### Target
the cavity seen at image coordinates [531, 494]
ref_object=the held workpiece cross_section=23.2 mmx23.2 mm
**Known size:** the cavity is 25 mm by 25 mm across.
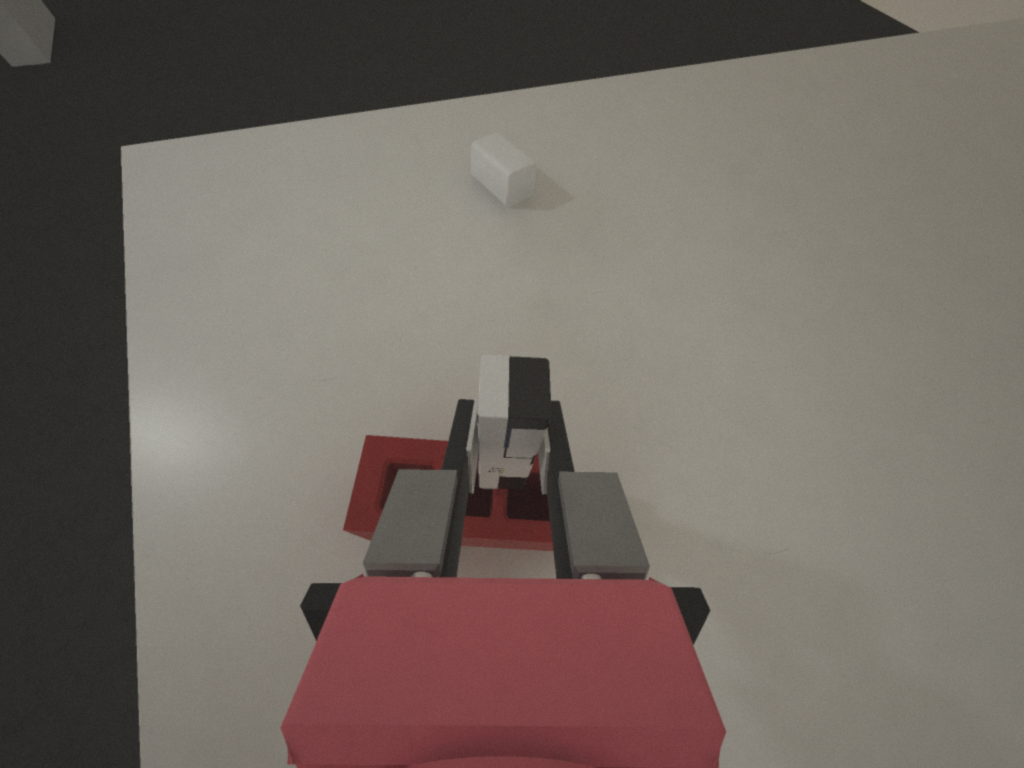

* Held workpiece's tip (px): (502, 466)
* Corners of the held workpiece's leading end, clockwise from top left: (481, 445), (523, 446), (523, 489), (478, 488)
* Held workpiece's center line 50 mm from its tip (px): (507, 430)
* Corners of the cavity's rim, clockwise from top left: (508, 469), (554, 472), (554, 521), (506, 517)
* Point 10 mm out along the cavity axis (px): (533, 490)
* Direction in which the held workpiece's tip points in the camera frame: [-0.07, 0.48, 0.87]
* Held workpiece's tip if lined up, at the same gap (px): (532, 492)
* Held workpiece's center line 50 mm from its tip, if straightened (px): (509, 433)
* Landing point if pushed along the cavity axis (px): (501, 469)
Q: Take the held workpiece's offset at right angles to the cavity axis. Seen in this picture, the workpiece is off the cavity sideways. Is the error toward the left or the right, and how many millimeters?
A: Toward the left, 16 mm
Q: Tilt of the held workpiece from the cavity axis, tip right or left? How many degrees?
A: Right, 1°
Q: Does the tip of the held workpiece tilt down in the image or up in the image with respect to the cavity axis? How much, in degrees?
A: Down, 2°
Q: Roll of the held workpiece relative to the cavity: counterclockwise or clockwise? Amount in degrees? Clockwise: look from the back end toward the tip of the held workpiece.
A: Counterclockwise, 2°
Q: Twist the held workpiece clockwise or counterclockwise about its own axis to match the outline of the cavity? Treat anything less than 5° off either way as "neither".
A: neither
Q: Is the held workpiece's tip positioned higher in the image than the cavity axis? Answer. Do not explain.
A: Yes
